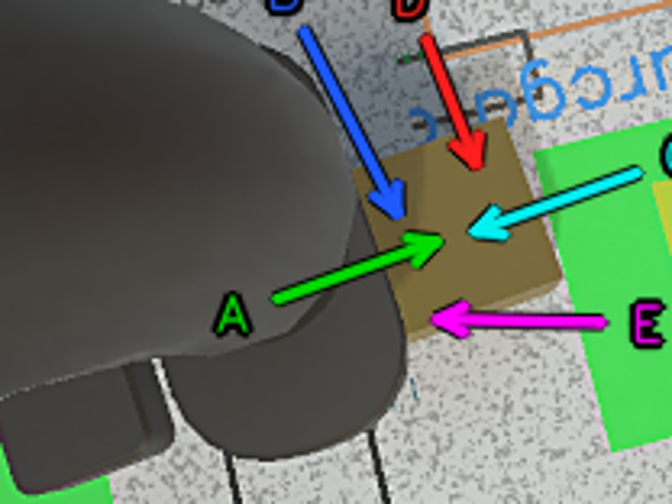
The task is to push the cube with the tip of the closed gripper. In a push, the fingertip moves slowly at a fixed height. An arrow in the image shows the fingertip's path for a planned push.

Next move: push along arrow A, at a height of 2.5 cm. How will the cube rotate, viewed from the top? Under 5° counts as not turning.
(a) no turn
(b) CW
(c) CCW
a
